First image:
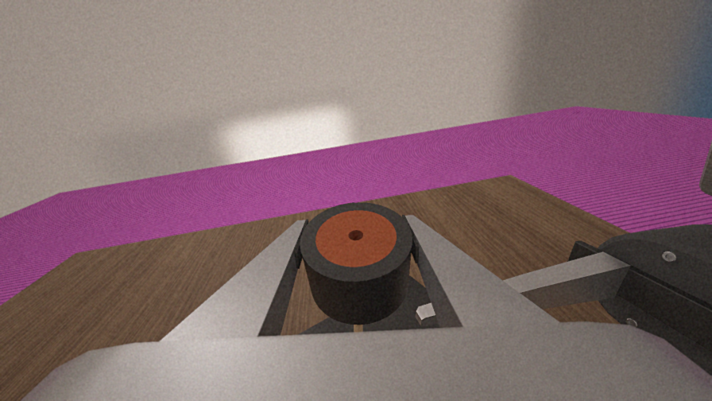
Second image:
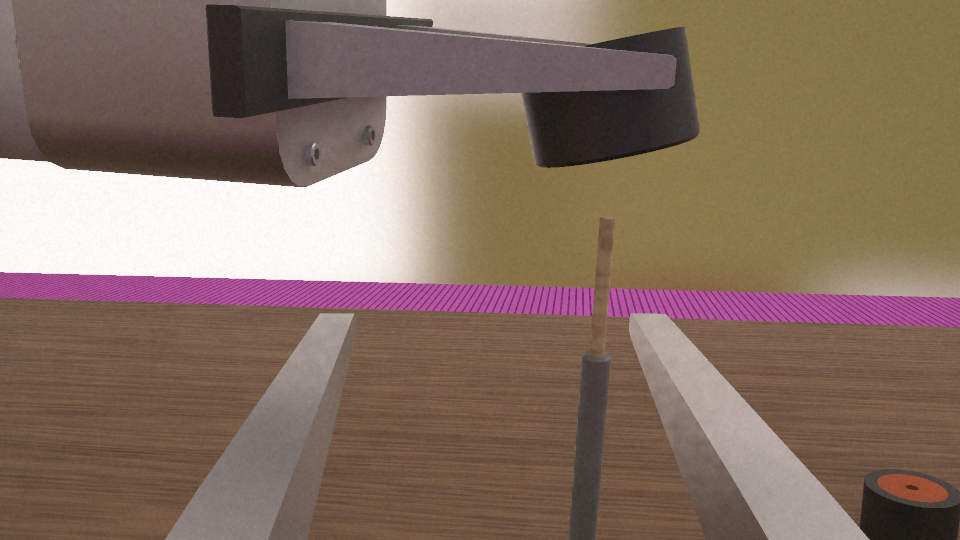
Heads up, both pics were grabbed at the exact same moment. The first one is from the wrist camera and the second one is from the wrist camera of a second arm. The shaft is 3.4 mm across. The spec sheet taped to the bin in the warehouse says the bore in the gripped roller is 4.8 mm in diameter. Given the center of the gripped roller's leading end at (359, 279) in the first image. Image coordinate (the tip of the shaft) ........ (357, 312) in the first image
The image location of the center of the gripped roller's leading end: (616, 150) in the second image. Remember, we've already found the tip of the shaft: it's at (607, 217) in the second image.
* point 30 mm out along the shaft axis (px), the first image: (354, 244)
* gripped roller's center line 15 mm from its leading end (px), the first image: (357, 250)
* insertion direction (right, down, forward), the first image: [0.04, 0.93, 0.37]
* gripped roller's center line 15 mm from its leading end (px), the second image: (604, 79)
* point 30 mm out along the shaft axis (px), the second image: (618, 77)
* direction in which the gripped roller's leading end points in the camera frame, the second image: [0.20, 0.96, 0.21]
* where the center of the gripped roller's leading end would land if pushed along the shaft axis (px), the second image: (610, 218)
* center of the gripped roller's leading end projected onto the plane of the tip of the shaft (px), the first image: (360, 311)
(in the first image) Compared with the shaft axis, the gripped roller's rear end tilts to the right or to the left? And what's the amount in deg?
1 degree left
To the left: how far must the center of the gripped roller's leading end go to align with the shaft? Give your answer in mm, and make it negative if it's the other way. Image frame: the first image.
1.2
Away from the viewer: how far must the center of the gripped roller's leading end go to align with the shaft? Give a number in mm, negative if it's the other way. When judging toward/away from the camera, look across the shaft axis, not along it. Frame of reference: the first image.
-0.7
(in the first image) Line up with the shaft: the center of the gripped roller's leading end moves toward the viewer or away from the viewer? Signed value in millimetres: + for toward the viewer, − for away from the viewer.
0.7
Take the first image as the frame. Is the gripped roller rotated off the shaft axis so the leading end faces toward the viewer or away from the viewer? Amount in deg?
14 degrees away
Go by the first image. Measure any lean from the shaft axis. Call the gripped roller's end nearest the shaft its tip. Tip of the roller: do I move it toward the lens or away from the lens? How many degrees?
Toward the lens, 14°
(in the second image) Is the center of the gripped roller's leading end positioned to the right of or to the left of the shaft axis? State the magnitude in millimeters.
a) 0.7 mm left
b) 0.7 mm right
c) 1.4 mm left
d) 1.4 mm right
b
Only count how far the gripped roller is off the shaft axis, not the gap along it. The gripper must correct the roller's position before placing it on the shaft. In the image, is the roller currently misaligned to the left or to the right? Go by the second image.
To the right
